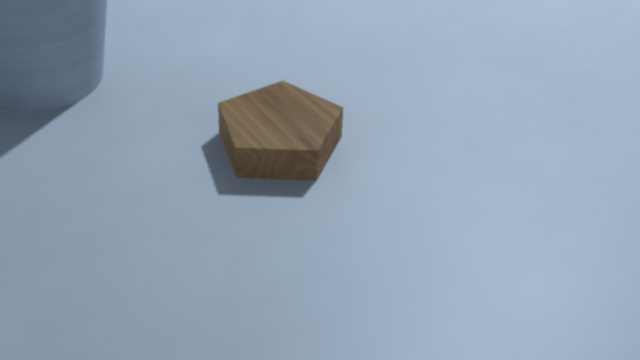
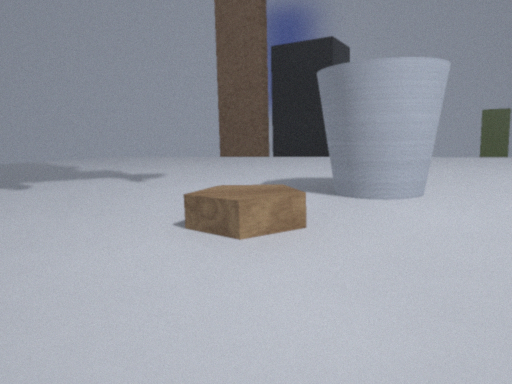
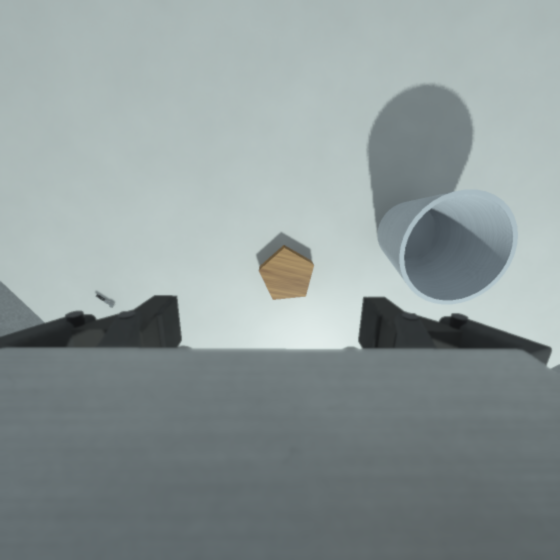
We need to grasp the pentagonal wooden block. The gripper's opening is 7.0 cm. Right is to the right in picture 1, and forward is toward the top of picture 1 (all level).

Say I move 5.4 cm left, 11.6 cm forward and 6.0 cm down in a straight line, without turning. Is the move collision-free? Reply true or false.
true
